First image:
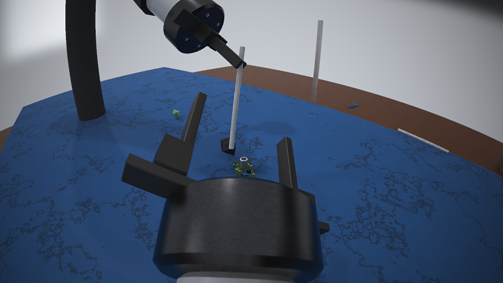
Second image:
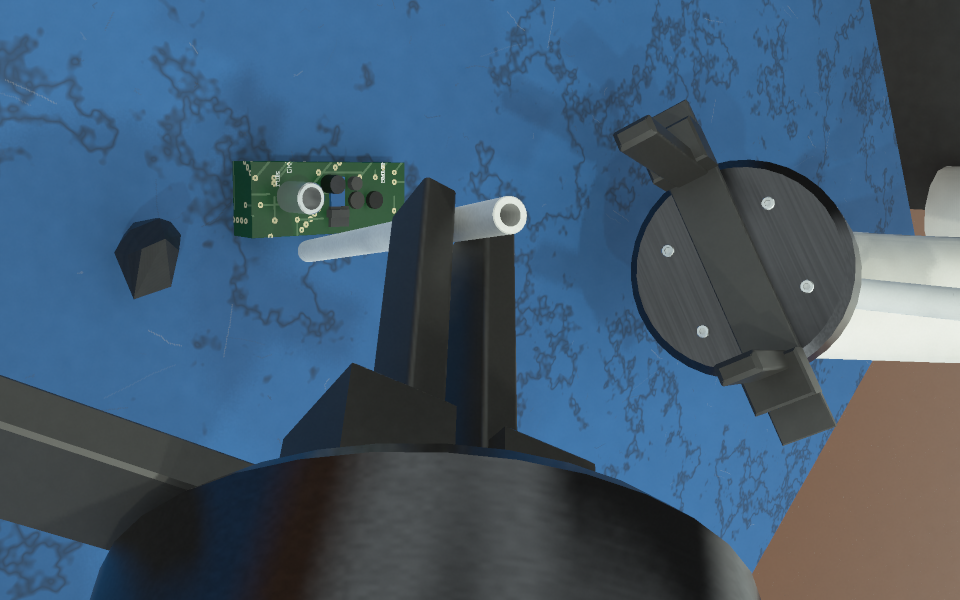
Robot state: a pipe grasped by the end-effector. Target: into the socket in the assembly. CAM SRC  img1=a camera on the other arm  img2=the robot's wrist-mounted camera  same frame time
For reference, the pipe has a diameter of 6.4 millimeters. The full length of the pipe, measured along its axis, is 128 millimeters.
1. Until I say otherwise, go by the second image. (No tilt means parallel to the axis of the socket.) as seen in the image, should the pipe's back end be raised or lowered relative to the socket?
it should be lowered.

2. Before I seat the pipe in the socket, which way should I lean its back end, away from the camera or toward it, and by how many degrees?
Away from the camera, by 20 degrees.

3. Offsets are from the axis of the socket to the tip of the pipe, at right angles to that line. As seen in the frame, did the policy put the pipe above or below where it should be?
Below

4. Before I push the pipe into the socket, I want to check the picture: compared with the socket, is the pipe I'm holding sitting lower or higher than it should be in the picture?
lower

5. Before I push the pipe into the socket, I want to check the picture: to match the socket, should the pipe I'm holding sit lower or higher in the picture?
higher

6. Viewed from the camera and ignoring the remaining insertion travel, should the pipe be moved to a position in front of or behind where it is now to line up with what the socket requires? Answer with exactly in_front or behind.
behind

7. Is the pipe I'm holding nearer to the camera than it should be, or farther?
It's nearer than it should be.

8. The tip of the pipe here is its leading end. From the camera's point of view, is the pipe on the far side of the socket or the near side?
The near side
